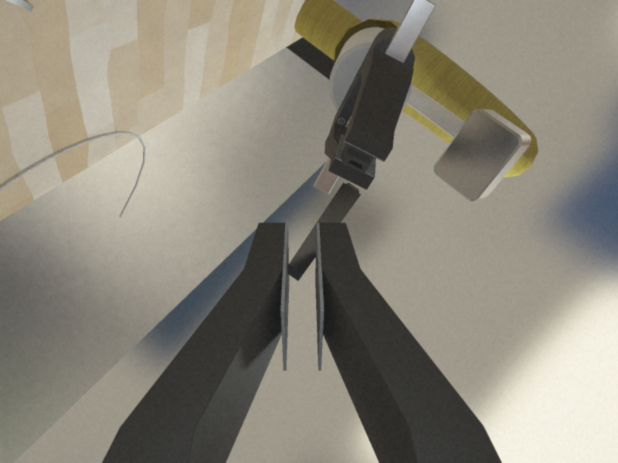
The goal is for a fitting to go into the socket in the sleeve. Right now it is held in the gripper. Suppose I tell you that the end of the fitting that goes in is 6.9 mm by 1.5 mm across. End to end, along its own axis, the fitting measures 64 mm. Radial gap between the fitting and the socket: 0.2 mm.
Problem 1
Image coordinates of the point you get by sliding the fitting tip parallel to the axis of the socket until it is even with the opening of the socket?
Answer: [357, 154]
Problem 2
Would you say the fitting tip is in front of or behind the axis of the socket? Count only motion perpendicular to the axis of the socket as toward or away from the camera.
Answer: in front
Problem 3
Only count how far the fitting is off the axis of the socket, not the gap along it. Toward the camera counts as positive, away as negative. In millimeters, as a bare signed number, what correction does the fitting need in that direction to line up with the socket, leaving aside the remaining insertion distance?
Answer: -4.9
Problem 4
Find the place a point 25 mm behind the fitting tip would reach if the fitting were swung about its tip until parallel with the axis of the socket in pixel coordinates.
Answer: [348, 220]
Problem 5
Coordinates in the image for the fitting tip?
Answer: [352, 187]
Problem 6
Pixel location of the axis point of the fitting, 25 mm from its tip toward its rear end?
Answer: [335, 213]
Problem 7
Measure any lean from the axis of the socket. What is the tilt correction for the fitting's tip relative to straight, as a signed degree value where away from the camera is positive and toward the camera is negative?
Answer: -4°
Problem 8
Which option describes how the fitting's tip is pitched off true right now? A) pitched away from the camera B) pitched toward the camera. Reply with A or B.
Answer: A
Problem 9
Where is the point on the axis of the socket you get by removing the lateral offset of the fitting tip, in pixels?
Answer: [350, 198]
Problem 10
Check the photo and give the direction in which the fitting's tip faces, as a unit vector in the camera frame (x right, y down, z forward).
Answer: [0.33, -0.43, 0.84]
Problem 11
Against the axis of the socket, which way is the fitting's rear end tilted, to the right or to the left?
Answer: left
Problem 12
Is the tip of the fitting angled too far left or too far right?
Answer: Too far right
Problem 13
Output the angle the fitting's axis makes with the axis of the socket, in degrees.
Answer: 12
